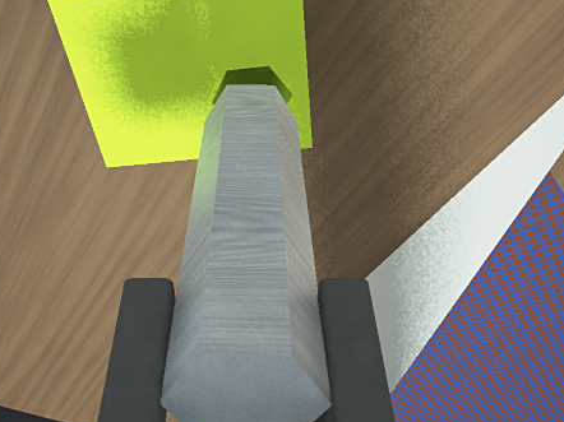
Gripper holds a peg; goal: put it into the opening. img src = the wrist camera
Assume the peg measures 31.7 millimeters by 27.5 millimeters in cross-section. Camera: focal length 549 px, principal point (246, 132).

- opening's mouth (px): (252, 98)
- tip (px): (250, 120)
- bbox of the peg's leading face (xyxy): [207, 84, 294, 154]
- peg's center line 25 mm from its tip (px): (249, 161)
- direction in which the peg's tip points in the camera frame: [0.02, -0.52, 0.86]
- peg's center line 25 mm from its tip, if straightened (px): (251, 167)
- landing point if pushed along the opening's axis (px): (250, 79)
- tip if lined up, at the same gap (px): (252, 141)

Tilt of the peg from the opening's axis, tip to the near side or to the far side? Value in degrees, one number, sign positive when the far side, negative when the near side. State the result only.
5

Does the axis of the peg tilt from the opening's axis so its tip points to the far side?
yes

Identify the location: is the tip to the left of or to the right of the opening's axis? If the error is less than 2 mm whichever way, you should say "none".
none

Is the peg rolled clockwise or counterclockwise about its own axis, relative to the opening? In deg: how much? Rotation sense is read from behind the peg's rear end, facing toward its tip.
7° clockwise

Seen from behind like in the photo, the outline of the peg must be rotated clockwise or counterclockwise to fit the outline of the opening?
counterclockwise

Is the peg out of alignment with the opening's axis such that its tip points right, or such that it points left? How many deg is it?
1° right

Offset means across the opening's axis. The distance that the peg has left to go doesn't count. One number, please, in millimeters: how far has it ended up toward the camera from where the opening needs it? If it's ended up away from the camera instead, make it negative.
+9 mm

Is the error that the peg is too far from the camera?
No
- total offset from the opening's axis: 9 mm
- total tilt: 5°
